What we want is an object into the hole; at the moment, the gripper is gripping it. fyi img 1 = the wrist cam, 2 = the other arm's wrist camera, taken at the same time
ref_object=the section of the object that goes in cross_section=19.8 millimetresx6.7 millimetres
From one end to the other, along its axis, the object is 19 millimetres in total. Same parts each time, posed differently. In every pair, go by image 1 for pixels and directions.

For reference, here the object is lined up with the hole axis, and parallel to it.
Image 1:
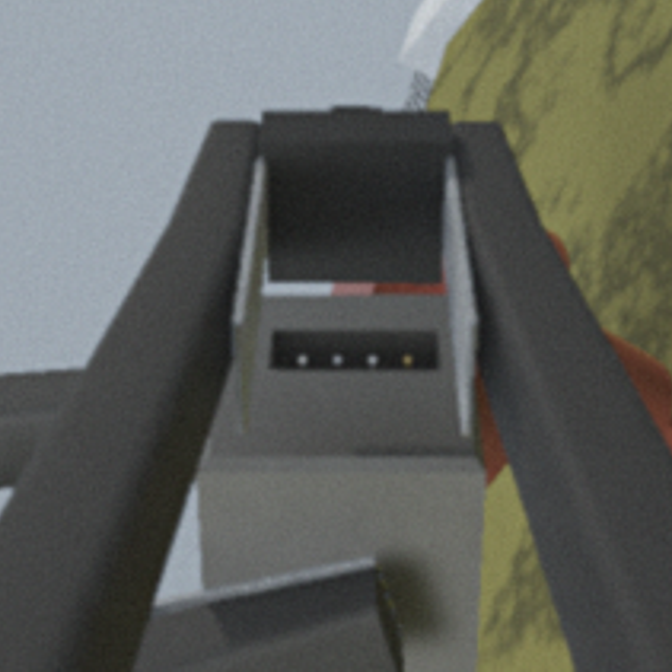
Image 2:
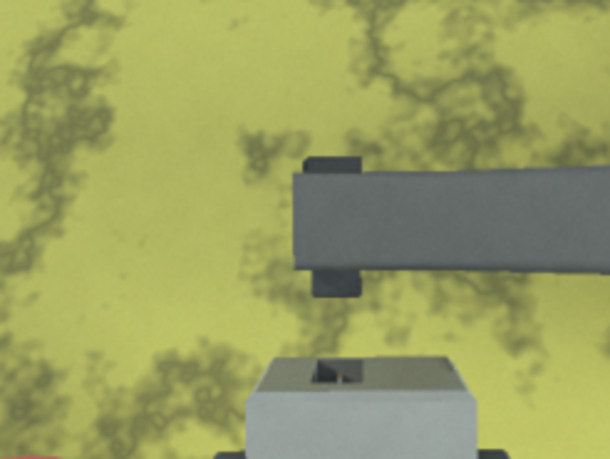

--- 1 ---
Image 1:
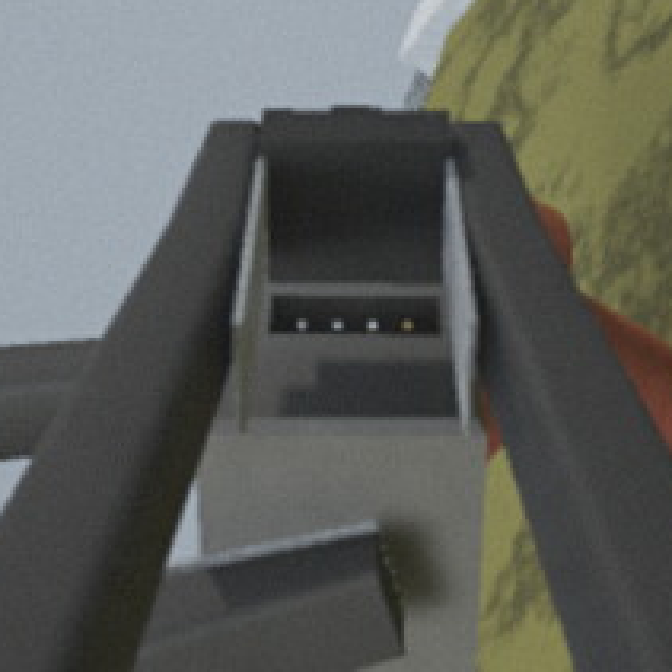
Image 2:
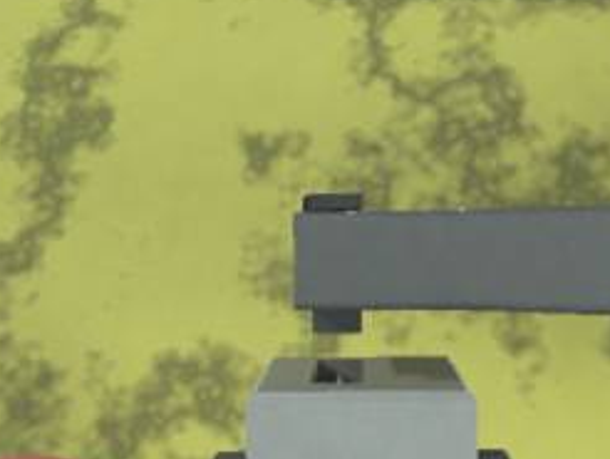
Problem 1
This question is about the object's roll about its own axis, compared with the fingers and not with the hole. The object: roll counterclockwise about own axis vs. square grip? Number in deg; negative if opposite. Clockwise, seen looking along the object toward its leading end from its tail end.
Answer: 0.0
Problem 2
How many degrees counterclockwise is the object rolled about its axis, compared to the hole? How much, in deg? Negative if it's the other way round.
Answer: 0.0
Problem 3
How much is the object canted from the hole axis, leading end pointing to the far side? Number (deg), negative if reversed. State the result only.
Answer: 0.0
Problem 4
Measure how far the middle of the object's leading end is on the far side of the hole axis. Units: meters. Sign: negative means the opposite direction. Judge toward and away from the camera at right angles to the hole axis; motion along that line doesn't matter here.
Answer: 0.0000
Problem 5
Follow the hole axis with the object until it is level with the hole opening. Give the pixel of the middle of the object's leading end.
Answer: [355, 315]

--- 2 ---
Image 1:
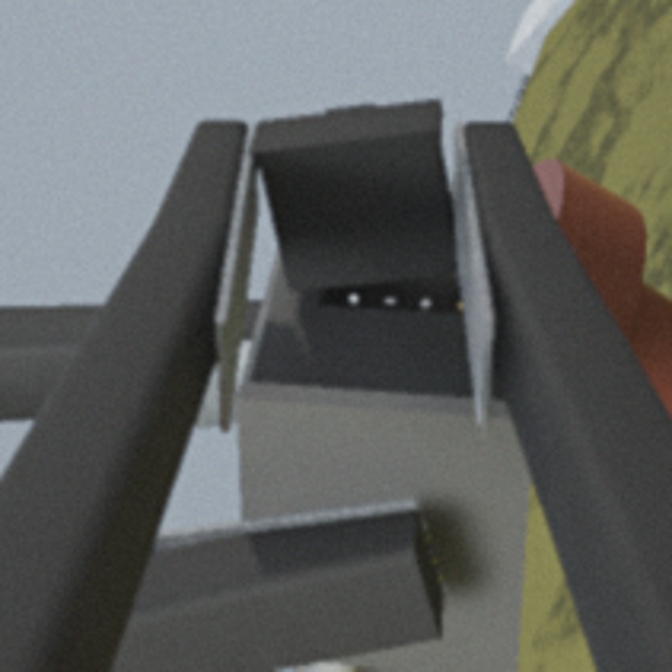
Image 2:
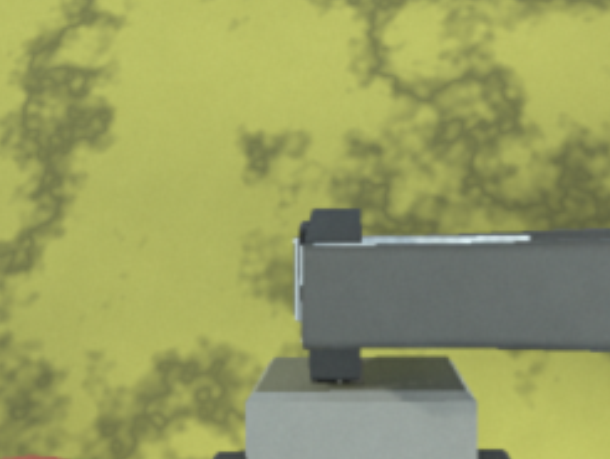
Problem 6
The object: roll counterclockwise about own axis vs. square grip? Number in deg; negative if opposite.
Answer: -5.6
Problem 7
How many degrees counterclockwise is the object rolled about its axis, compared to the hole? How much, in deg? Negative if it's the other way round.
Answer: 0.2
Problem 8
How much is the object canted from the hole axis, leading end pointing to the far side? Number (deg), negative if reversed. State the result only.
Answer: -0.7
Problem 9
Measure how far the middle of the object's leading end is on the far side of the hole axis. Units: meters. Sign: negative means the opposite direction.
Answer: 0.0004
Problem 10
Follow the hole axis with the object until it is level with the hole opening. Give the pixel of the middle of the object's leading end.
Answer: [375, 287]

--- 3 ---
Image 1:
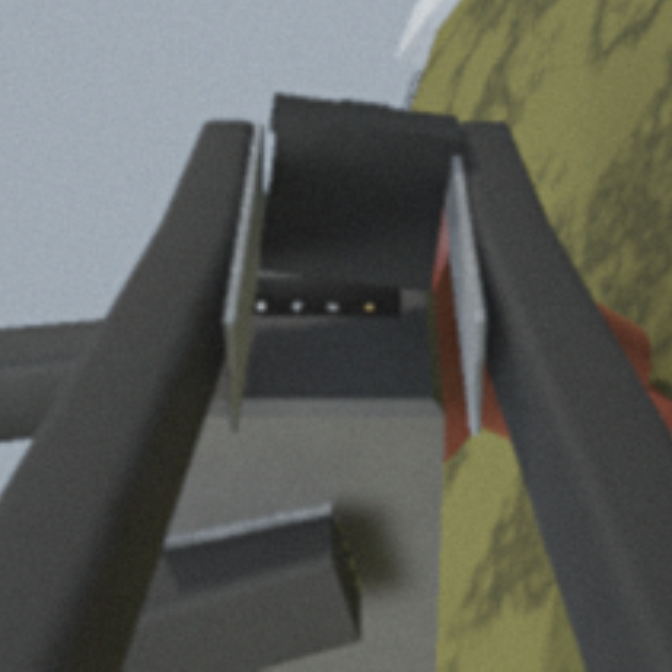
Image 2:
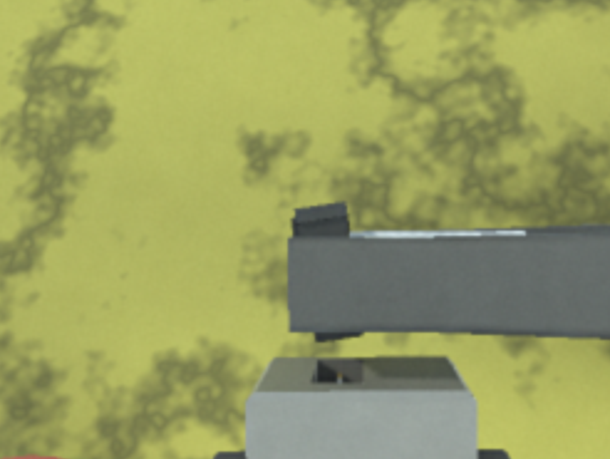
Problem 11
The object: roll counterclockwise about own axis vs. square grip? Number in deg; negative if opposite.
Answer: 0.5
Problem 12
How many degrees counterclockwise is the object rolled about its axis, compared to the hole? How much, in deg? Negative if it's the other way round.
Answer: 0.0
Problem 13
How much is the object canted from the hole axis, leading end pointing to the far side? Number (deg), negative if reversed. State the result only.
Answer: -7.8
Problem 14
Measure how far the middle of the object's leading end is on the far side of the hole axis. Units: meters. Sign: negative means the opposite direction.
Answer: -0.0004
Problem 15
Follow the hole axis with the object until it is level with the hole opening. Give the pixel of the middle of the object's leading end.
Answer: [343, 298]

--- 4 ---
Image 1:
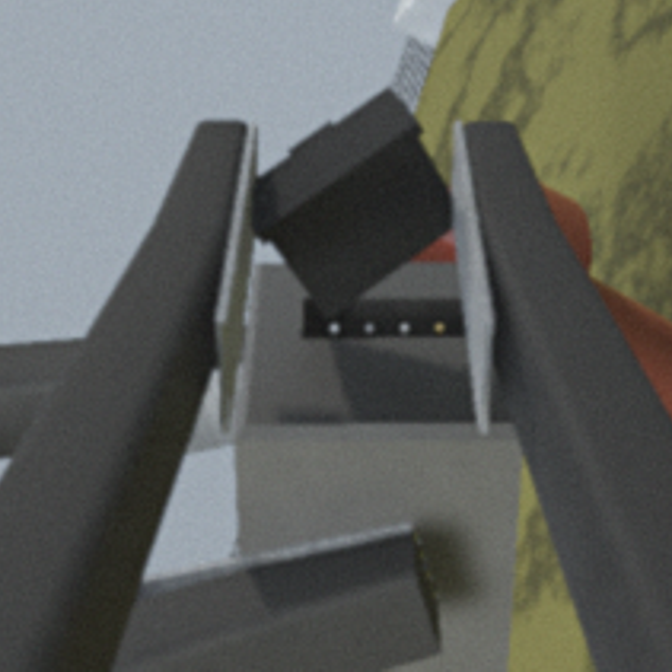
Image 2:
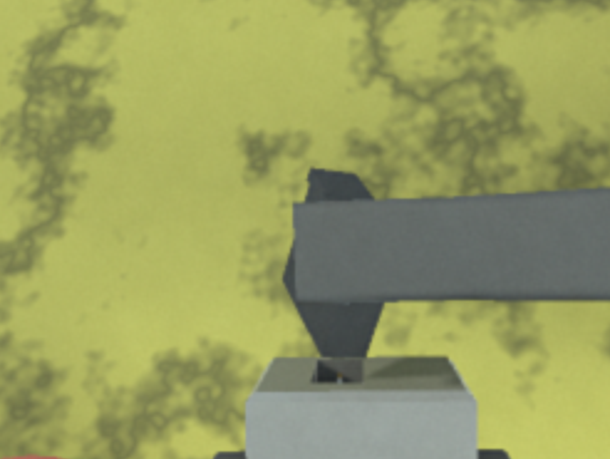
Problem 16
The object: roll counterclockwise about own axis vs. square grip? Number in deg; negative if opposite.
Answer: 27.4
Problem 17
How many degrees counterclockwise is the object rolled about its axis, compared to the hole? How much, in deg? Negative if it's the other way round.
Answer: 23.4
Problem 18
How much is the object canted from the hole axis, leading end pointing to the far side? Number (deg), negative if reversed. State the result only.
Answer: 18.8
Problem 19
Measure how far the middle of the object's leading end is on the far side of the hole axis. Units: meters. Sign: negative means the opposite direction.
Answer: 0.0025
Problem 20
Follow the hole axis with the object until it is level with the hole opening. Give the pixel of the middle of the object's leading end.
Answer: [385, 303]
